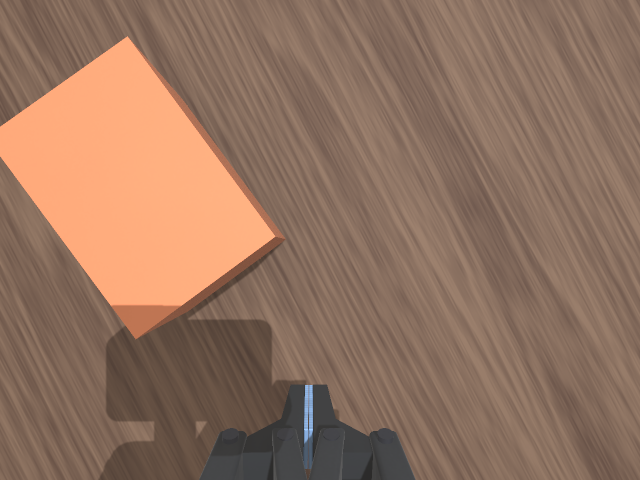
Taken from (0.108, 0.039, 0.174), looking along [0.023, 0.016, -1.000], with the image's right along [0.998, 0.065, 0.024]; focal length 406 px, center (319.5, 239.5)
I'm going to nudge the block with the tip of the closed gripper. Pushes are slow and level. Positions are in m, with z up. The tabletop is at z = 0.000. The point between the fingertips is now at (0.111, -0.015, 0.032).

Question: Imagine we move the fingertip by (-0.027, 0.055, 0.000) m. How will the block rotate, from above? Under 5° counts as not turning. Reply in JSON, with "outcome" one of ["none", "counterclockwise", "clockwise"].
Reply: {"outcome": "counterclockwise"}

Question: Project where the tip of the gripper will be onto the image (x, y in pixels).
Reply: (243, 241)
